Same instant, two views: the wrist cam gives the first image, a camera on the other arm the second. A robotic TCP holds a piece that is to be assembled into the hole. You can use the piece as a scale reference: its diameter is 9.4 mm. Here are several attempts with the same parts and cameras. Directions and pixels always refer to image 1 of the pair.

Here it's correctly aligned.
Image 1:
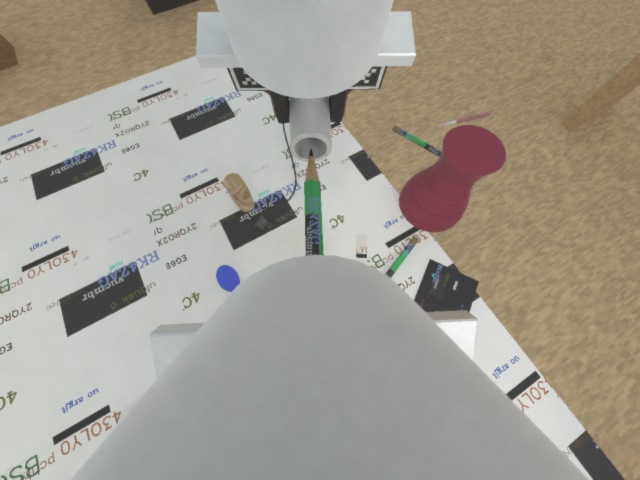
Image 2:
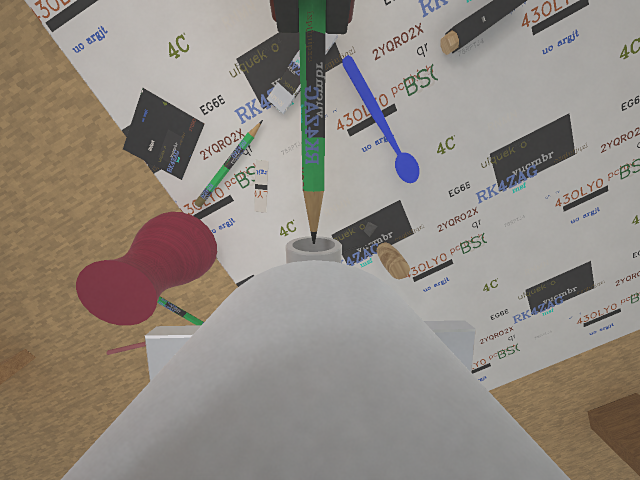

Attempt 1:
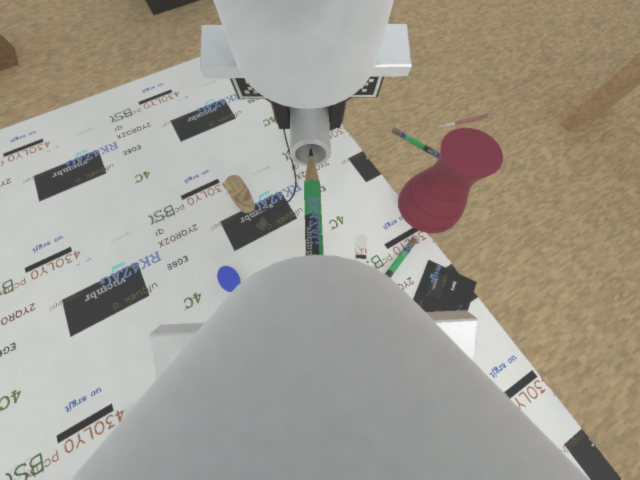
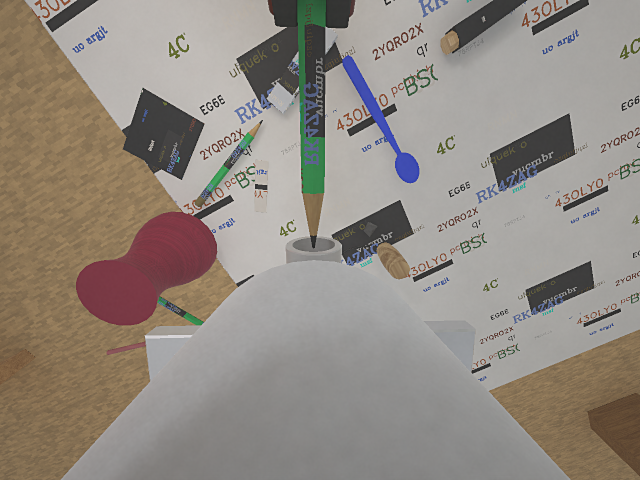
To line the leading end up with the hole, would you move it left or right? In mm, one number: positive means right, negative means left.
0
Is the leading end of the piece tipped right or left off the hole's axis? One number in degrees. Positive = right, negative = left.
-0.1
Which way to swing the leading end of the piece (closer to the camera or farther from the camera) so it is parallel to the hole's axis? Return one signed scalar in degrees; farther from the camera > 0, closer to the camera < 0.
0.2
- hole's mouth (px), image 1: (310, 154)
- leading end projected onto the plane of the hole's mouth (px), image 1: (310, 148)
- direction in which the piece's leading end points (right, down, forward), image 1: [-0.05, -0.95, 0.32]

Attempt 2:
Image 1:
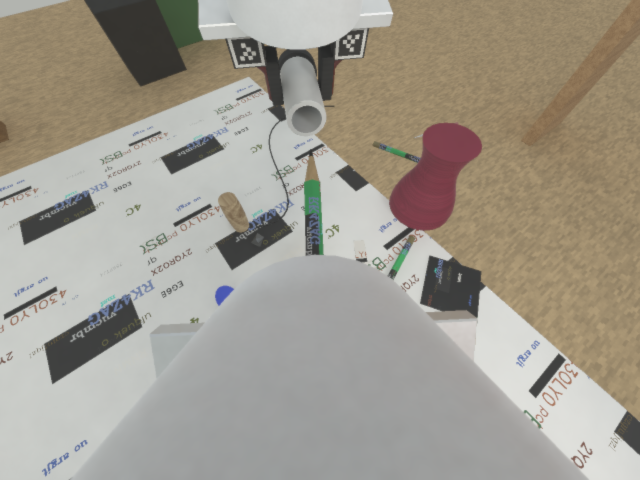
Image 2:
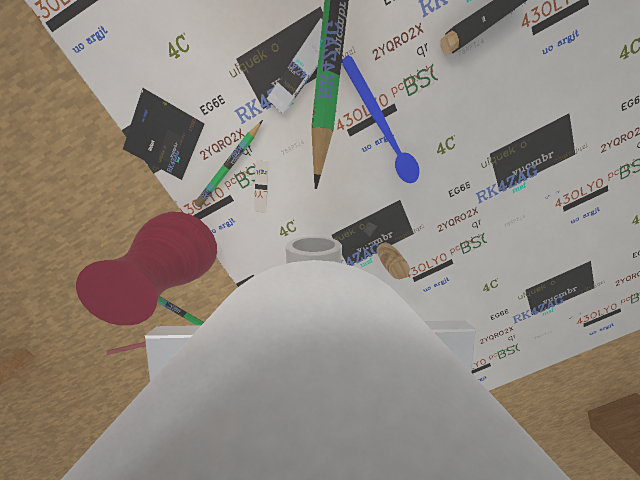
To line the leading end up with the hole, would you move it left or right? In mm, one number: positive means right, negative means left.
1
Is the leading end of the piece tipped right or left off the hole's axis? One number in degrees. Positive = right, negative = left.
7.8
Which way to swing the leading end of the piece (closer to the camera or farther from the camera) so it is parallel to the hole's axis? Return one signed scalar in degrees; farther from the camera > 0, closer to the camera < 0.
8.1
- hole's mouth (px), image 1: (306, 120)
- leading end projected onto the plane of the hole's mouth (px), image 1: (305, 122)
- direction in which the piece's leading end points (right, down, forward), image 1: [-0.05, -0.94, 0.32]

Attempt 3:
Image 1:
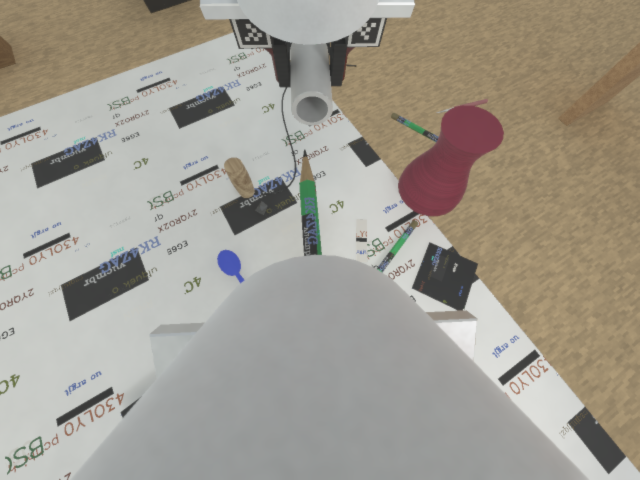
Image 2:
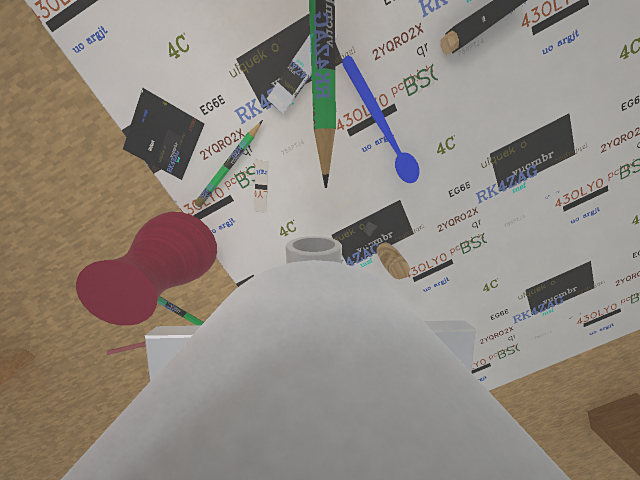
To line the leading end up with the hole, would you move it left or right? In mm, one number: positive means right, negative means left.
5
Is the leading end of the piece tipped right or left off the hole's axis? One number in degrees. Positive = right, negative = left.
-1.9
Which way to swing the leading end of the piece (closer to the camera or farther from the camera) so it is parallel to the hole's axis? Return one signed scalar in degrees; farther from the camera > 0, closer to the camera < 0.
-0.2
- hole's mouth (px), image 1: (312, 110)
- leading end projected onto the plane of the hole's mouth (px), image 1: (303, 117)
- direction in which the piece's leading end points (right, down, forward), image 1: [-0.09, -0.94, 0.33]

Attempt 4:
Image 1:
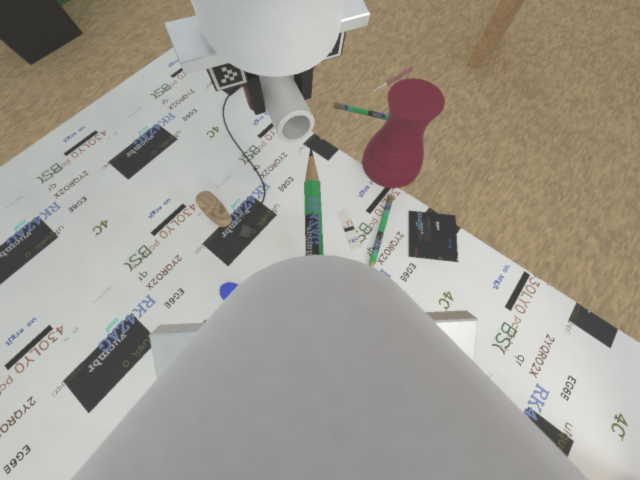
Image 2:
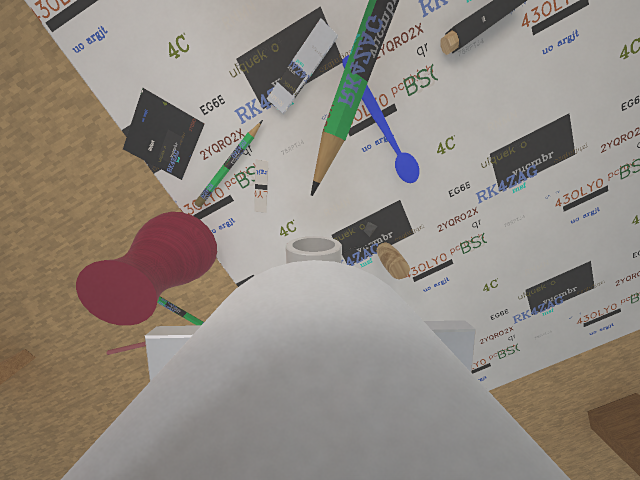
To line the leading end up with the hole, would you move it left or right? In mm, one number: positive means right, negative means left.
-2
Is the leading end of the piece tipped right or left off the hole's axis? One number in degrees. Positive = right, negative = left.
19.9
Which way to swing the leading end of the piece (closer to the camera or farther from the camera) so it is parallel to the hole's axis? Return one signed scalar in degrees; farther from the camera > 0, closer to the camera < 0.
-6.1
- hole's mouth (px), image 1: (296, 128)
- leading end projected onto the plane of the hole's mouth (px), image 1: (297, 121)
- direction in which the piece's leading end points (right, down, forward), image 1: [-0.05, -0.94, 0.32]

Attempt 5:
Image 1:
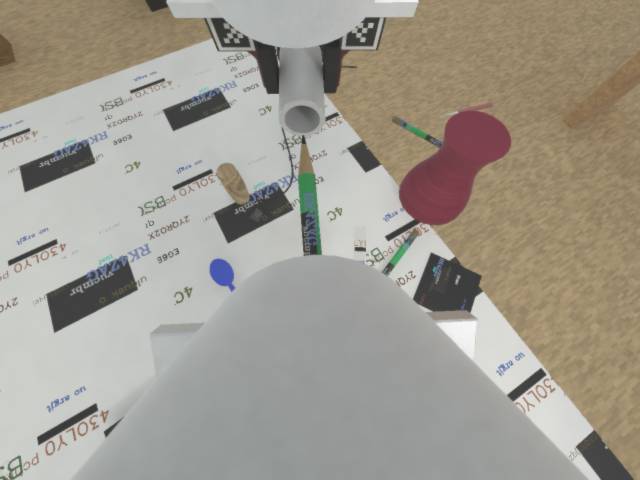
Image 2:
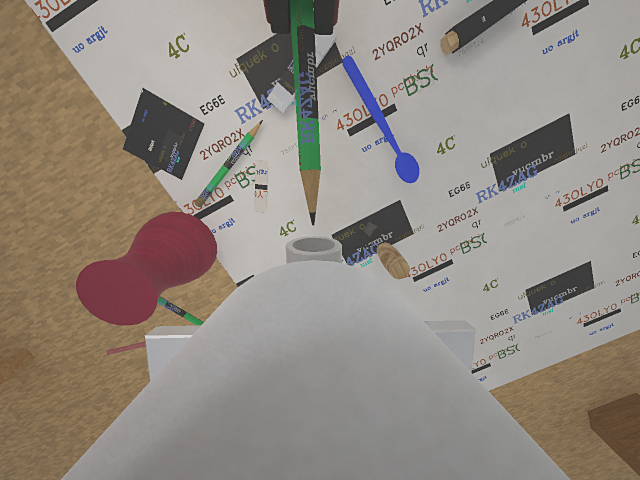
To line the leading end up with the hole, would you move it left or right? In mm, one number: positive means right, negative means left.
0
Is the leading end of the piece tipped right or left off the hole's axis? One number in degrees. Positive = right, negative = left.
-2.9
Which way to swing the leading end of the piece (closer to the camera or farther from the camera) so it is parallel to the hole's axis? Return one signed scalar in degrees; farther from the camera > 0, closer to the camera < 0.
9.4
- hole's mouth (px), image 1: (302, 120)
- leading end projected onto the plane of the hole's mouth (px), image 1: (302, 123)
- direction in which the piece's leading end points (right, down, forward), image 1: [-0.09, -0.98, 0.16]
